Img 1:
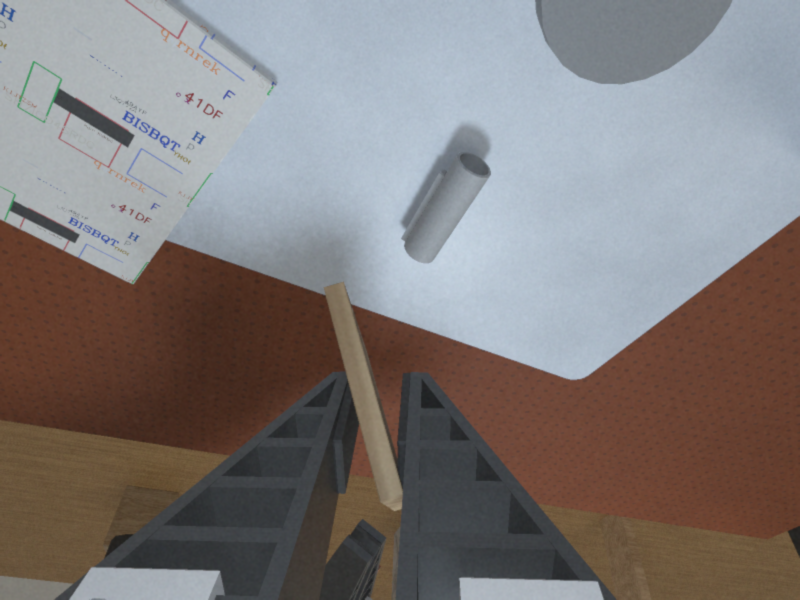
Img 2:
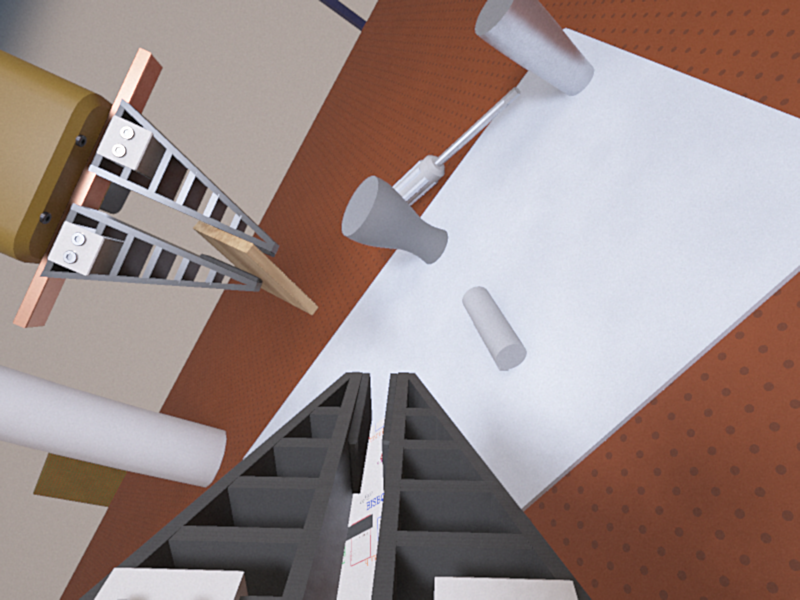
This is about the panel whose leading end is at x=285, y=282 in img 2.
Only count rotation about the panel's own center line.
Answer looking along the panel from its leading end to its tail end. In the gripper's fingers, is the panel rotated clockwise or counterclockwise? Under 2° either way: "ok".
Clockwise
